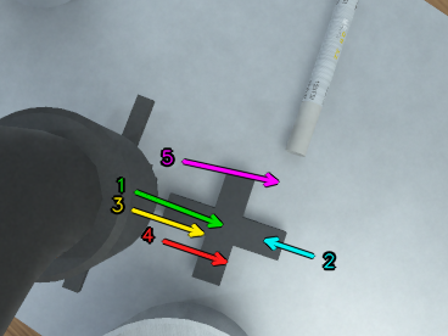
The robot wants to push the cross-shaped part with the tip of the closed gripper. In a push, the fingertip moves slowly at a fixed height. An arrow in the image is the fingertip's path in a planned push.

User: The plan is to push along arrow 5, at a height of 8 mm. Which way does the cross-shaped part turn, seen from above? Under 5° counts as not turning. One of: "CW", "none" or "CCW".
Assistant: CW
